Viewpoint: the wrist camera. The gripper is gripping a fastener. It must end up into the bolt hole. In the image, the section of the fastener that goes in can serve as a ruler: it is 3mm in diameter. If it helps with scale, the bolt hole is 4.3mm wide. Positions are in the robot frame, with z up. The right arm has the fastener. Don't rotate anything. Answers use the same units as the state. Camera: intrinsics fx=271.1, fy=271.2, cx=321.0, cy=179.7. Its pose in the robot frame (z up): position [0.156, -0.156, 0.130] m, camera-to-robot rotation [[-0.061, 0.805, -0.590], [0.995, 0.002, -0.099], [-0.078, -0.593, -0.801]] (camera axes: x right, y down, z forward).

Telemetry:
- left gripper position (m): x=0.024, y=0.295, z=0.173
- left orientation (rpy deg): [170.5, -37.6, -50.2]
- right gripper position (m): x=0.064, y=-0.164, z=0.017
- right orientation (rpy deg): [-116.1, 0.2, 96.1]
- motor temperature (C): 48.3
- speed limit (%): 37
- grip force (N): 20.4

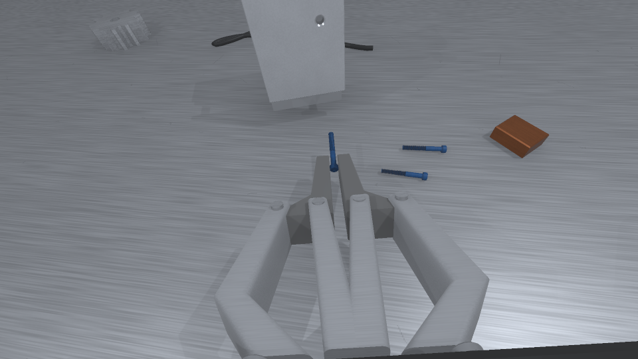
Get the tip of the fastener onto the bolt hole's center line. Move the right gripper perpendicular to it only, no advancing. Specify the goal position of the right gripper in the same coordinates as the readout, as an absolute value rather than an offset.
x=0.063, y=-0.161, z=0.063
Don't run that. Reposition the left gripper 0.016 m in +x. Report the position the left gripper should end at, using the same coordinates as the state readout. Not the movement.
x=0.040, y=0.295, z=0.173
